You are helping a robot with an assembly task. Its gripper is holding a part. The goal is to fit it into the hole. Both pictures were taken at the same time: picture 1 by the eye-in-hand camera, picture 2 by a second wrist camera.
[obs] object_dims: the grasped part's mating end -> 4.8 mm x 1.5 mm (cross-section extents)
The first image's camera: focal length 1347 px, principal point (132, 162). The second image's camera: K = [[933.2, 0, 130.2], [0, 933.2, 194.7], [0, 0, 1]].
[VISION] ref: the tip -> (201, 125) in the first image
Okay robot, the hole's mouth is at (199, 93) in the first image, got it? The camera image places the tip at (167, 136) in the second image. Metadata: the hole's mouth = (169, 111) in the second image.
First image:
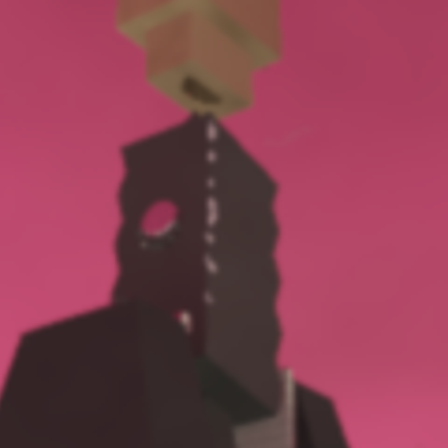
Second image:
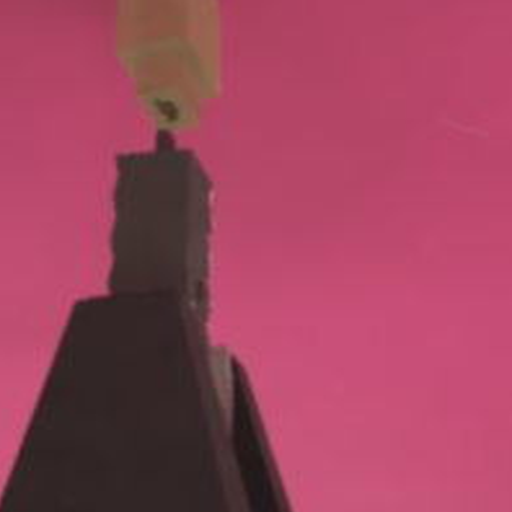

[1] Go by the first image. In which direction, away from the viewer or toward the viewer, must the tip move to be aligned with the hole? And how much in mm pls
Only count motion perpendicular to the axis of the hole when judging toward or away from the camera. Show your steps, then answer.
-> The first image: tip at (201, 125), hole at (199, 93)
The second image: tip at (167, 136), hole at (169, 111)
Let g be the gap along the axis, d the offset away from the first image's camera, and s the offset to the right in the first image
s ≈ 0.2 mm
In the first image it looks 2.9 mm out along the axis: 0.82 g + 0.57 d = 2.9
In the second image it looks 3.0 mm out along the axis: 0.83 g - 0.53 d - 0.16 s = 3.0
Solving: g = 3.6 mm, d = -0.1 mm
Answer: 0.1 mm away

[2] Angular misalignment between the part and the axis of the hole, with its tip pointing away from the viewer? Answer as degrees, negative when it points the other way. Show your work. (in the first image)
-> If it were straight, the part would be seen about 57° from end-on
It's seen about 50° from end-on
Its rear end leans 57 - 50 = 7° toward the viewer, so its tip points away from the viewer
Answer: 7

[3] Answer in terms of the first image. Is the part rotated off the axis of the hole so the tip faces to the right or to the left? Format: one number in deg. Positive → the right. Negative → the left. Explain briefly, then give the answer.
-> Tip at (201, 125)
20 mm back along its center line: (197, 316)
If it were straight, that would be at (200, 331)
The difference has a component of 3.3 px to the left
At about 12.38 px/mm, that's 3.3 / 12.38 = 0.3 mm
Its rear end leans asin(0.3 / 20) = 1° that way, so its tip points to the right
Answer: 1
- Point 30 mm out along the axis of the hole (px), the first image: (198, 405)
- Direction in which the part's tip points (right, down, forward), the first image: [0.05, -0.78, 0.62]
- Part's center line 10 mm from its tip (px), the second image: (164, 212)
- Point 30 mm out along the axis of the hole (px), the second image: (166, 342)
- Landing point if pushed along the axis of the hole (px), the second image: (167, 111)
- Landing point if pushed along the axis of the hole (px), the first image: (201, 92)

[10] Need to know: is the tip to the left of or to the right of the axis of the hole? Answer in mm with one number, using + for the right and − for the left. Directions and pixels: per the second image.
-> -0.2

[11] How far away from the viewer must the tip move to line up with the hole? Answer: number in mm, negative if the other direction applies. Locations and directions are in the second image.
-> -0.1
